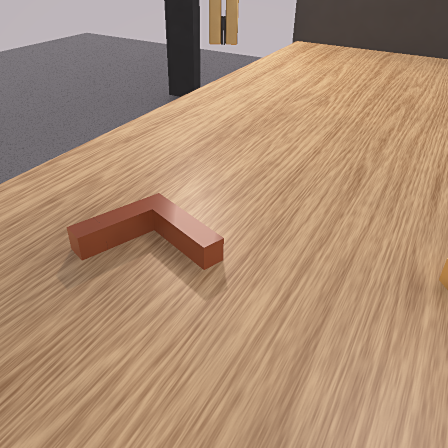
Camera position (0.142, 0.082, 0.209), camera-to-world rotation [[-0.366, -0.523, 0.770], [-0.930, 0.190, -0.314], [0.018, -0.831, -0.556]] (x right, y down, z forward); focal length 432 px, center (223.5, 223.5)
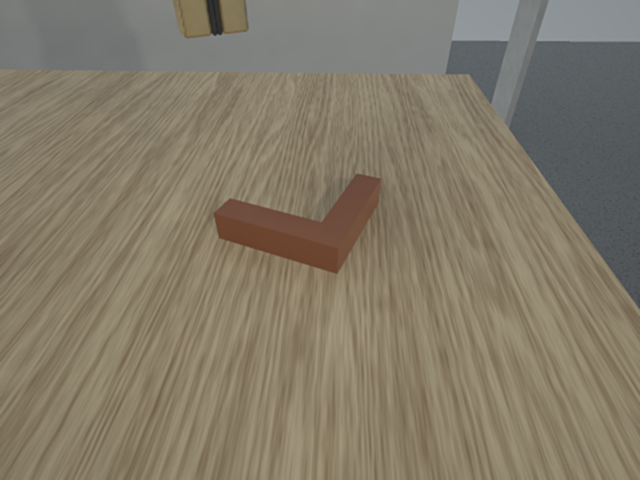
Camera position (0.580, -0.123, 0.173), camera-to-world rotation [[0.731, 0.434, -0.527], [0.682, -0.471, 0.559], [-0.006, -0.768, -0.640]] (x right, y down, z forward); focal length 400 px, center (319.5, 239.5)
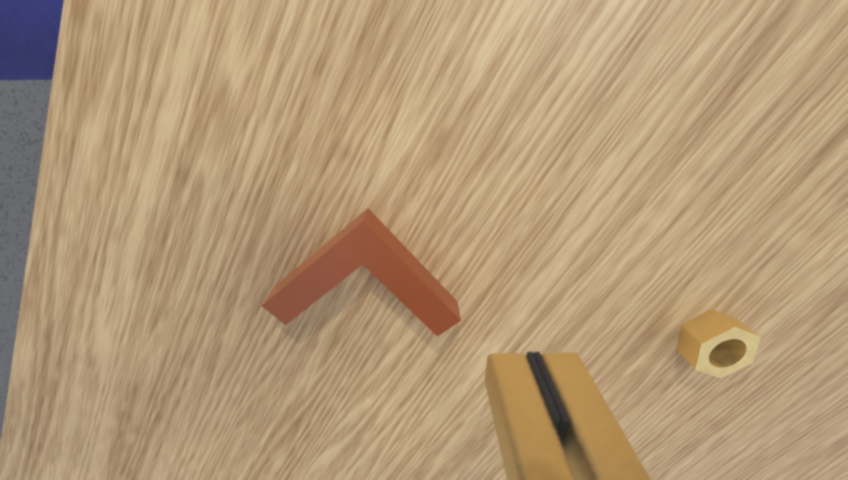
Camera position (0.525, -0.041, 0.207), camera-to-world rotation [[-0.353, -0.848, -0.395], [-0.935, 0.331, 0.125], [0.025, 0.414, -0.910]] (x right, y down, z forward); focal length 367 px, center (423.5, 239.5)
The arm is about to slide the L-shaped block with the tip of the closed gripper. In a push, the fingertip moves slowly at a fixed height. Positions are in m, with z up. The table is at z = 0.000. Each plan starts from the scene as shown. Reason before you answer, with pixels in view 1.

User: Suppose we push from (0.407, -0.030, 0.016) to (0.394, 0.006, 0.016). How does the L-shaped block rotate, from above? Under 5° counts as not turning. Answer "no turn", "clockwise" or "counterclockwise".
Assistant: Center of mass: (151, 228)
Path: (227, 225) to (190, 242)
Looking along the push, its line passes 0.041 m left of the center of mass.
Pushing on the left turns it clockwise.
Answer: clockwise

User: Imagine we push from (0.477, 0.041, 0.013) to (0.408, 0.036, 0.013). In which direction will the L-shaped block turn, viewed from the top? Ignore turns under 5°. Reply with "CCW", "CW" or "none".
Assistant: Center of mass: (151, 228)
Path: (124, 201) to (147, 244)
Looking along the push, its line passes 0.009 m right of the center of mass.
Pushing on the right turns it counterclockwise.
Answer: CCW

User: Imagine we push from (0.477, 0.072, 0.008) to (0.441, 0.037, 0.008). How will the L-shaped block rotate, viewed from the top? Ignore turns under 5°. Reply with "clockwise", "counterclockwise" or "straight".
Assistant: Center of mass: (151, 228)
Path: (89, 212) to (137, 226)
Looking along the push, its line passes 0.001 m left of the center of mass.
That leaves almost no lever to turn it.
Answer: straight
